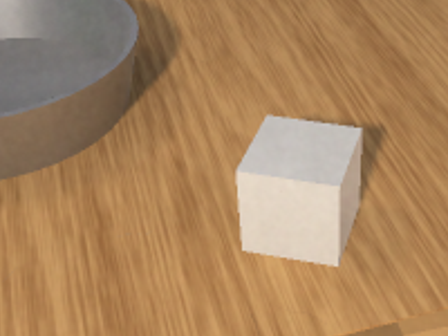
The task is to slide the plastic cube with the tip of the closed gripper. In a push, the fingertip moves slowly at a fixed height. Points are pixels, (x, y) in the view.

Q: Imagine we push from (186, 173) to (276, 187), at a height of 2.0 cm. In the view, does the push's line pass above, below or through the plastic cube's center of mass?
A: Through it

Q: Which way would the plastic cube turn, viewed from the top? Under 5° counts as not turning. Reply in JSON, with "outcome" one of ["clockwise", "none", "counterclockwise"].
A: {"outcome": "none"}
